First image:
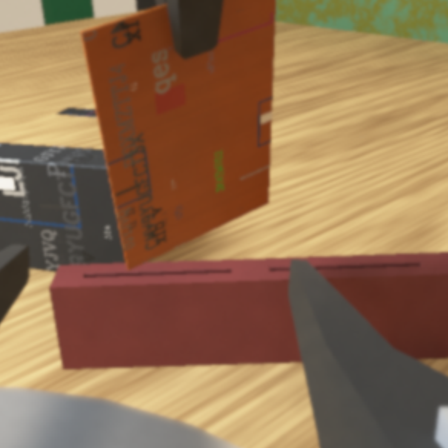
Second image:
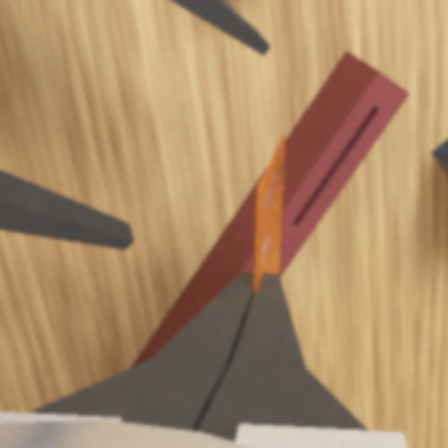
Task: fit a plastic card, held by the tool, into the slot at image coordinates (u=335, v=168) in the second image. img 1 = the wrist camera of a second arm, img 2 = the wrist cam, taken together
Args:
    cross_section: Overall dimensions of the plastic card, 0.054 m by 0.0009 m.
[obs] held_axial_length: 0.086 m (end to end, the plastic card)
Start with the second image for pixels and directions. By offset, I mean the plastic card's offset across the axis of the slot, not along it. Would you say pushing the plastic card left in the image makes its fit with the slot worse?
Yes
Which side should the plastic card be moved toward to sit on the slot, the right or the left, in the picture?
right
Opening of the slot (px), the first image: [157, 272]
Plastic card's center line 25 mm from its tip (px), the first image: [197, 180]
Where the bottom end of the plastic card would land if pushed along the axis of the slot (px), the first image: [205, 302]
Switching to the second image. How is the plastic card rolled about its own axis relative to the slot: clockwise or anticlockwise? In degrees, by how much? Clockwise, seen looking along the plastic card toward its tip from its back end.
32° anticlockwise
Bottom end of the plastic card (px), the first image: [201, 235]
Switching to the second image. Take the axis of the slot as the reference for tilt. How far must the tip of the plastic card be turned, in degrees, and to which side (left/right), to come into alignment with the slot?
18 degrees, left
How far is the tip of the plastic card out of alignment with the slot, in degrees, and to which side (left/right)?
18 degrees, right
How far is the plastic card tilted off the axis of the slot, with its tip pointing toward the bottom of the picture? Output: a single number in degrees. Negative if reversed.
11
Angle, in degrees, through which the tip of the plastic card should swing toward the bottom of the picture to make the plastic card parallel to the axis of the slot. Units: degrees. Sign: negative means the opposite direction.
-11
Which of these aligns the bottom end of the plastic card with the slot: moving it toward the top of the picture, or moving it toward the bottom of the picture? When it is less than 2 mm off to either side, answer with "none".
Up
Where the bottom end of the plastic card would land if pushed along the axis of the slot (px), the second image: [263, 183]
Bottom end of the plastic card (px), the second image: [280, 212]
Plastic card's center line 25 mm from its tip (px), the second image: [275, 232]
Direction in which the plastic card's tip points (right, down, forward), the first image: [0.03, 0.73, 0.68]
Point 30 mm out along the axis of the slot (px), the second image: [362, 199]
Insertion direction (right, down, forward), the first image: [0.05, 0.93, 0.37]
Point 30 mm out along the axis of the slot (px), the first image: [150, 200]
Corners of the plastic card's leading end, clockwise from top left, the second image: [282, 138], [284, 138], [278, 283], [276, 283]
